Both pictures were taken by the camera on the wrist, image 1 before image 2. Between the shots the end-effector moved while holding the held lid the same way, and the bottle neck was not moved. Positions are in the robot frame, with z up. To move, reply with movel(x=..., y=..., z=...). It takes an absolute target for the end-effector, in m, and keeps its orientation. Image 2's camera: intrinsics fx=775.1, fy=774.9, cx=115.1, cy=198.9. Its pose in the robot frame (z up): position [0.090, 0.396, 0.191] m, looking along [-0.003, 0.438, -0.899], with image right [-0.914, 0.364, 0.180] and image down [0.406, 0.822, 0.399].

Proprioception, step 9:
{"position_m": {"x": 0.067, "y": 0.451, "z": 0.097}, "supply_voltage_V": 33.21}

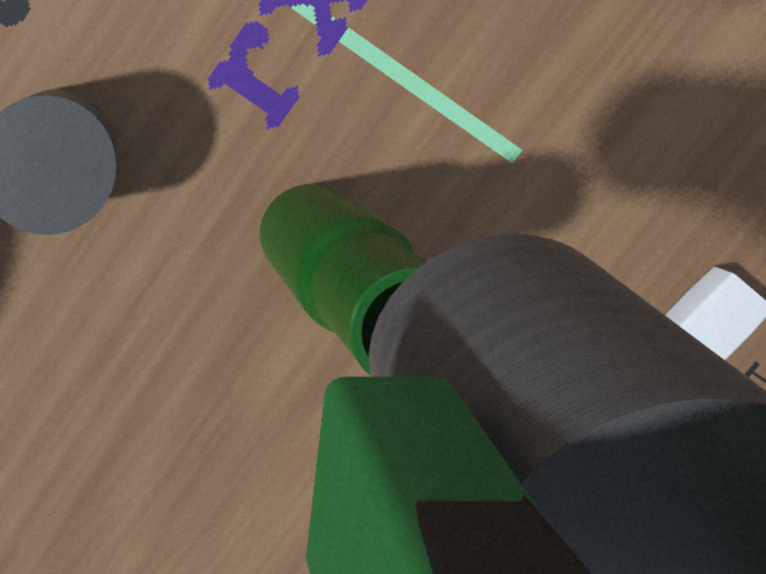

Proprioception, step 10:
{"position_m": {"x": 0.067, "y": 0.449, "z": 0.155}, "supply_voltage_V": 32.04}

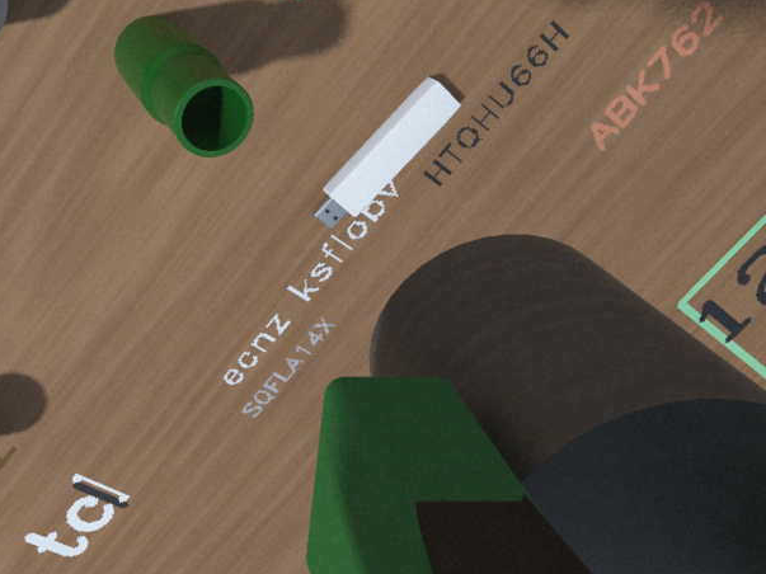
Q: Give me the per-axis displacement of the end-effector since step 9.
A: {"x": 0.000, "y": -0.002, "z": 0.058}

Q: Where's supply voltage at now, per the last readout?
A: 32.04 V

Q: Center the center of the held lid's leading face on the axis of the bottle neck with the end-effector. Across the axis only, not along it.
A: movel(x=0.069, y=0.453, z=0.155)
